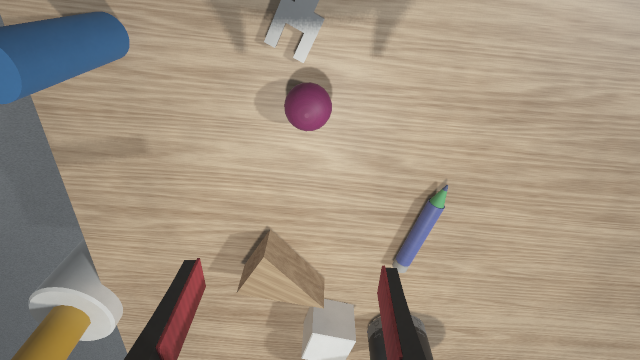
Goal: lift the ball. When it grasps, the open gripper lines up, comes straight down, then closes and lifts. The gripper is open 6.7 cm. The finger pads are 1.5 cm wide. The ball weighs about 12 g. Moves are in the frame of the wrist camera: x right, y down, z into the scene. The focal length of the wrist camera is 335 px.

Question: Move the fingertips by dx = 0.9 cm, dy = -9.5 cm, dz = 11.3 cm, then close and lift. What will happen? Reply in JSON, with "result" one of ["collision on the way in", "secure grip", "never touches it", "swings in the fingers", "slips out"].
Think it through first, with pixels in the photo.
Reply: Open fingertips: (271, 97) and (364, 100)
Their height above the table: 1.1 cm
Way in: clear.
The fingers overlap it by 2.3 cm from their tips.
Width at the pads: 3.3 cm
Once gripped, the pads press on it head-on.
Weight: about 12 g
Center of mass: (308, 107), 0.4 cm horizontally from the middle of where it's gripped
The pads can hold that.
Answer: {"result": "secure grip"}

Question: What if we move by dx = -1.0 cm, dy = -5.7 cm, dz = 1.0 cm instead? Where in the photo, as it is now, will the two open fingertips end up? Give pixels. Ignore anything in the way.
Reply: (188, 127) and (351, 133)

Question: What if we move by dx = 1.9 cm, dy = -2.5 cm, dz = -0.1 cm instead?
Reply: (251, 205) and (429, 212)

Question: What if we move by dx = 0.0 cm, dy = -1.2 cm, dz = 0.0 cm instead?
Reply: (203, 239) and (379, 246)

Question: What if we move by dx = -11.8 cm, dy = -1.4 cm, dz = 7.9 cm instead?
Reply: (55, 214) and (164, 218)

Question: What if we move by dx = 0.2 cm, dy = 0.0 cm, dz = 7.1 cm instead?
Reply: (248, 239) and (360, 243)

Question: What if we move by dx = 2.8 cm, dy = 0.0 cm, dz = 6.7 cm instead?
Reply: (292, 240) and (407, 245)
